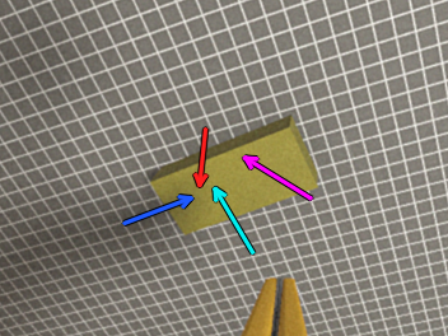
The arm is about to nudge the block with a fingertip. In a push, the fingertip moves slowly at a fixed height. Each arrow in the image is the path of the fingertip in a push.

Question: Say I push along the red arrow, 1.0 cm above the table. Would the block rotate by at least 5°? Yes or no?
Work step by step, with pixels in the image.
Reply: The push goes from (205, 129) to (199, 185).
In the image, it goes mostly down.
The center of mass is at (236, 176).
The push's line passes left of the center of mass.
Pushing down, left of the center of mass, turns it counterclockwise.
Answer: Yes
